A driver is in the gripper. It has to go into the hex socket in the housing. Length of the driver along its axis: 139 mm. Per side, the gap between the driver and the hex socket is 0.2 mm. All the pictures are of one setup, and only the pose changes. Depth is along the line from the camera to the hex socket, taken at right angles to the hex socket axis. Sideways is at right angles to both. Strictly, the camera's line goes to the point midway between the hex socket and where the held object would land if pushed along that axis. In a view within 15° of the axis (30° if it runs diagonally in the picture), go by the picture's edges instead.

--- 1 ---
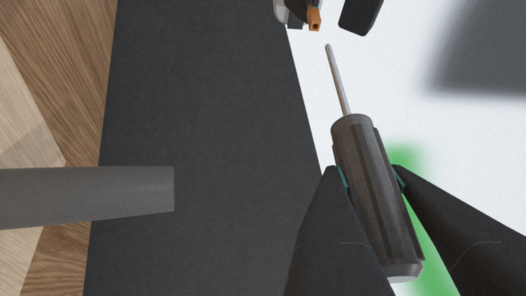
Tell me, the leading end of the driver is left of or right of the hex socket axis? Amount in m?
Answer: 0.005 m right

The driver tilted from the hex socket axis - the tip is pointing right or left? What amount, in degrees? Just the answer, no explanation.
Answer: 1.8° left

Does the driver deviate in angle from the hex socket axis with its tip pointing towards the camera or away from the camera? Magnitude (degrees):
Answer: 1.2° away
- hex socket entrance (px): (315, 26)

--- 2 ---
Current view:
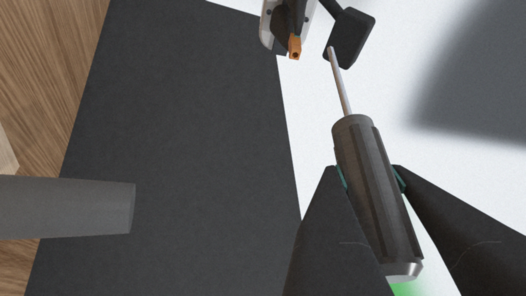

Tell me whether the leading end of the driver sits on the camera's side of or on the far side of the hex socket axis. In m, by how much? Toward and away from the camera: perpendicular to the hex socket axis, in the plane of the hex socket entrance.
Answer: 0.000 m

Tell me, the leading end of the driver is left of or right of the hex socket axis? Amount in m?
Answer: 0.023 m right

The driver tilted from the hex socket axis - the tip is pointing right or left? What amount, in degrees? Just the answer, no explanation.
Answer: 1.7° left

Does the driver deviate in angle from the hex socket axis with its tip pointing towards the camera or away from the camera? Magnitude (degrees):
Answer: 2.0° towards
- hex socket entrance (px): (295, 55)

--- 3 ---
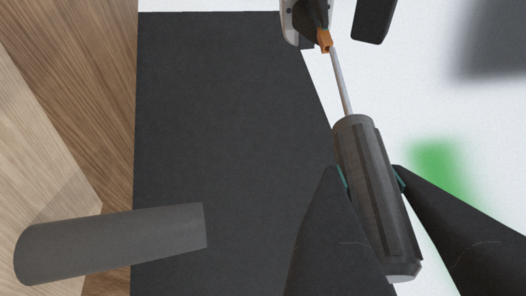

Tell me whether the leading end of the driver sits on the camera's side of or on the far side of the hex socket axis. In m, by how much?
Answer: 0.003 m to the camera's side

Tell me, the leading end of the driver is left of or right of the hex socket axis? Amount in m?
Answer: 0.002 m right

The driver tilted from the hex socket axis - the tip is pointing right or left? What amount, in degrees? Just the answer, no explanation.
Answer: 2.5° right
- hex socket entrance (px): (327, 48)

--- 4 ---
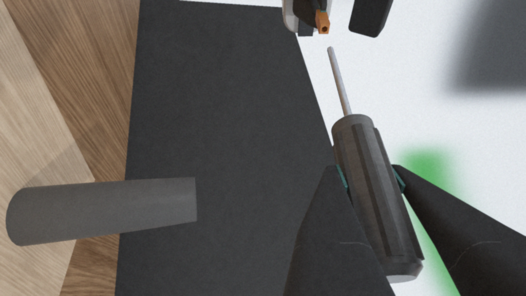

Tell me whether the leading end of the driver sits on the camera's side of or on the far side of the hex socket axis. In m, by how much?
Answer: 0.000 m

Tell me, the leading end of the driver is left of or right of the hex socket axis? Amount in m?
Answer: 0.000 m

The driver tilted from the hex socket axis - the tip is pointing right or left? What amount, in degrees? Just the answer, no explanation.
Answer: 0.0°

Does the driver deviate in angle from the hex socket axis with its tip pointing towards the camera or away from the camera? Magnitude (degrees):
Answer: 0.0°
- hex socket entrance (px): (324, 29)

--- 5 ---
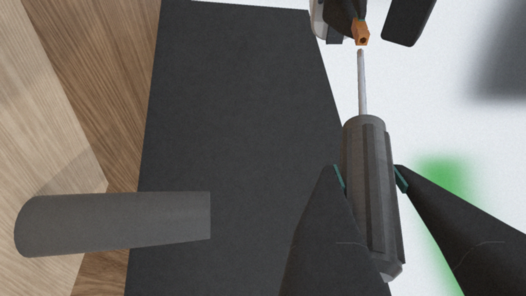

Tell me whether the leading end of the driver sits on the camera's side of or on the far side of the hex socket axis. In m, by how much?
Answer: 0.006 m to the far side

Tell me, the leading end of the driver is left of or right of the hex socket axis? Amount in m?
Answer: 0.003 m left

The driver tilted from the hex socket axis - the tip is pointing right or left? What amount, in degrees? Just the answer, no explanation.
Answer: 6.7° right

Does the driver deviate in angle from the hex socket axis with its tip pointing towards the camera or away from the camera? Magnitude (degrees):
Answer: 4.1° away
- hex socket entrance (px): (363, 40)

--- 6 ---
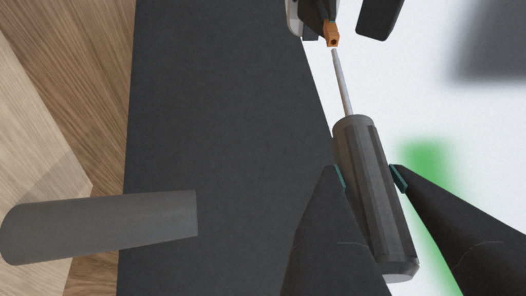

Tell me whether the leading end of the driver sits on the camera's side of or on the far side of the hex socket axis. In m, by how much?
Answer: 0.003 m to the far side

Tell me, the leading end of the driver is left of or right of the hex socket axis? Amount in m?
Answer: 0.001 m left

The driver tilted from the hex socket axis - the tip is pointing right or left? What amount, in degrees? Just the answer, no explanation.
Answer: 0.5° right

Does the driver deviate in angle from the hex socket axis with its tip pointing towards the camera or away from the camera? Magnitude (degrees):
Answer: 3.5° away
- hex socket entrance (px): (333, 42)

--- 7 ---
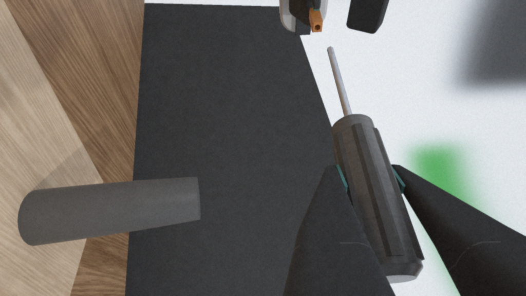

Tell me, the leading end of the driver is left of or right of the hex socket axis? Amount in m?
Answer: 0.004 m right

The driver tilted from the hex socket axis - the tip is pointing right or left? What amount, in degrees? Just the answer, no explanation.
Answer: 0.0°

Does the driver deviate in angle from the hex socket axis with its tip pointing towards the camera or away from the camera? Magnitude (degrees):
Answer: 0.0°
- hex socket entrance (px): (317, 27)

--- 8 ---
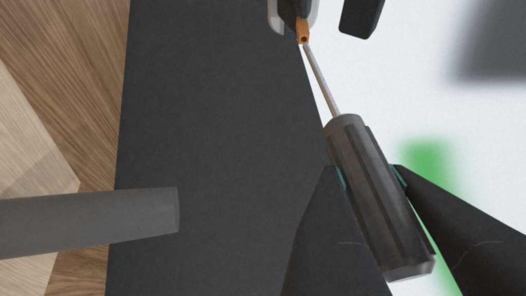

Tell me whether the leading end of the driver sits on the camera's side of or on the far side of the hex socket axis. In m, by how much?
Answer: 0.001 m to the camera's side

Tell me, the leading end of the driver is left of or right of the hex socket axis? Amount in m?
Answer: 0.000 m

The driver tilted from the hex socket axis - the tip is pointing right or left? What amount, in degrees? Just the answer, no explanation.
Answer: 9.7° left
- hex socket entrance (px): (303, 39)
